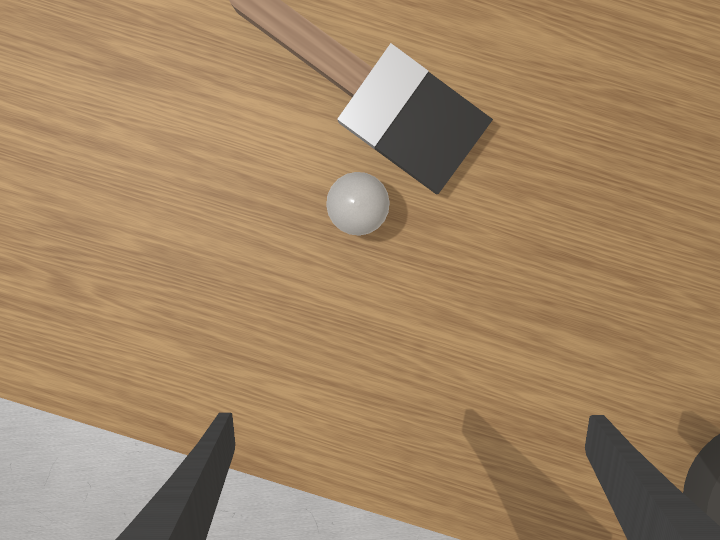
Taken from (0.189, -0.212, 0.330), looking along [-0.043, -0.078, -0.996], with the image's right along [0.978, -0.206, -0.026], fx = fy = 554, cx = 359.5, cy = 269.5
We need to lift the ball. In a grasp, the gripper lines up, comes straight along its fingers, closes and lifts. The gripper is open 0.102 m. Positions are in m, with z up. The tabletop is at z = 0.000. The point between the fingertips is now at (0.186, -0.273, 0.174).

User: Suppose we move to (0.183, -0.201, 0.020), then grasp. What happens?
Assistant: It's held firmly, and lifts cleanly.

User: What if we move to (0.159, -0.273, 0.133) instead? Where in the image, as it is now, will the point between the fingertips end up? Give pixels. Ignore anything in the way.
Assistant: (326, 403)

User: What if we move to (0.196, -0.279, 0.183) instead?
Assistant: (451, 459)

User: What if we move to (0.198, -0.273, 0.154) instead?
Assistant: (441, 400)

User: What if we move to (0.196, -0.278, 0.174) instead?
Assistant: (444, 442)
